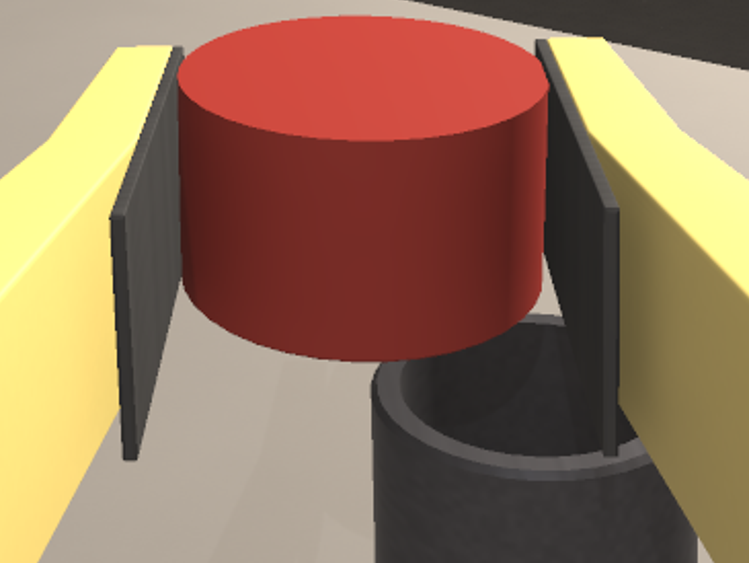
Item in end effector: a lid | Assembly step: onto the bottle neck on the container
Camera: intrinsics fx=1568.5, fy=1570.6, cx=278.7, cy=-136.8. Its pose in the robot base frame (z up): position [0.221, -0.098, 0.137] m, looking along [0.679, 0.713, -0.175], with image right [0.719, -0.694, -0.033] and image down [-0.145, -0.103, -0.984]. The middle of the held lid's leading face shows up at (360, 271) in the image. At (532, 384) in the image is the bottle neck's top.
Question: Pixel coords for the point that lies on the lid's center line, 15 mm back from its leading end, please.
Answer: (361, 116)
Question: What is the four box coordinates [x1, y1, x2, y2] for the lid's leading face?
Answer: [182, 197, 541, 364]
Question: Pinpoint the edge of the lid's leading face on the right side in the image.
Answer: (541, 278)
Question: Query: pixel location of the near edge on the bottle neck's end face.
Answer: (542, 470)
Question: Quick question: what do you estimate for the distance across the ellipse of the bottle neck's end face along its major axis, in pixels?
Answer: 316 px
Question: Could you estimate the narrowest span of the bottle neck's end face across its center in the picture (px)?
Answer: 156 px
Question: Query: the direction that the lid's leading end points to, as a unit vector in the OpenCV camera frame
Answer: [0.00, 0.98, 0.20]
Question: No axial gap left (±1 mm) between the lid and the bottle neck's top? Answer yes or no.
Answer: no
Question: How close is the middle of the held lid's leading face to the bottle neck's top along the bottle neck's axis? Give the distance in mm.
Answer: 9.3 mm
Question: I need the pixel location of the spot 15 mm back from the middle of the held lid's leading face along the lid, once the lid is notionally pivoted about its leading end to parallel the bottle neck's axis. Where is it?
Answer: (356, 115)
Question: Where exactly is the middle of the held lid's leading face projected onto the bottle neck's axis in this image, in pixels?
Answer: (531, 287)
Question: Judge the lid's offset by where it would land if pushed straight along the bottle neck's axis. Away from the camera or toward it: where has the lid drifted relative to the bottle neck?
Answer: Away from it
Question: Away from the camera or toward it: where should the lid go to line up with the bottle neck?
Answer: Toward it
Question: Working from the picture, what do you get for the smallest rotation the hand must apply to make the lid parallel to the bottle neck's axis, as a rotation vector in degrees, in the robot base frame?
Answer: [-2, 0, 0]
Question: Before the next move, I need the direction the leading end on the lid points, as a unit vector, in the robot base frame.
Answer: [0.00, 0.04, -1.00]
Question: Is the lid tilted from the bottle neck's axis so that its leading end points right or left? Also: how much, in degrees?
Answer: left, 2°
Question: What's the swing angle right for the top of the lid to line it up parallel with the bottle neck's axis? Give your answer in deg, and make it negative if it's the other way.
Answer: -2
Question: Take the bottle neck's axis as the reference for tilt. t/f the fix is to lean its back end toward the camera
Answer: false
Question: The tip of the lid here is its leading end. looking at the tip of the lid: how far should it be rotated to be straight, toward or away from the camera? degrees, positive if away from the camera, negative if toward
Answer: -2°
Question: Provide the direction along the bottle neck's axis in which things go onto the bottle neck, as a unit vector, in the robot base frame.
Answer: [0.00, 0.00, -1.00]
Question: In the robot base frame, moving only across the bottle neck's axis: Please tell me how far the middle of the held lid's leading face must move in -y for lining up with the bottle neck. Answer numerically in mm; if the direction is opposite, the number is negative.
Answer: +13.5
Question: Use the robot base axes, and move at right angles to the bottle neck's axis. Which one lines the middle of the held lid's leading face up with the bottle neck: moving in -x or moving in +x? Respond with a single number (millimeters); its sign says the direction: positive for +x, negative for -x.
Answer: +7.8
